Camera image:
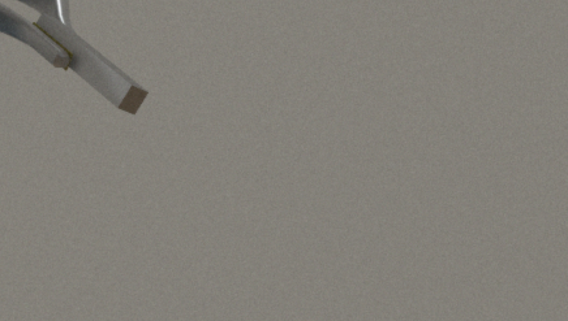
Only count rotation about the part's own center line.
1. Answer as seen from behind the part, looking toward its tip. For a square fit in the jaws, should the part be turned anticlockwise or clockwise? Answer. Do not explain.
clockwise

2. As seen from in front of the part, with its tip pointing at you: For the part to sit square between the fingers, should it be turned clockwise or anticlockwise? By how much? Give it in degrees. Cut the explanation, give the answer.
anticlockwise, 13°

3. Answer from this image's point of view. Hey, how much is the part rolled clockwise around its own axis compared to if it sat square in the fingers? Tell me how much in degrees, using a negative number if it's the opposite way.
13

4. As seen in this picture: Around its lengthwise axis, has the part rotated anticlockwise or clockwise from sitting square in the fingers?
clockwise
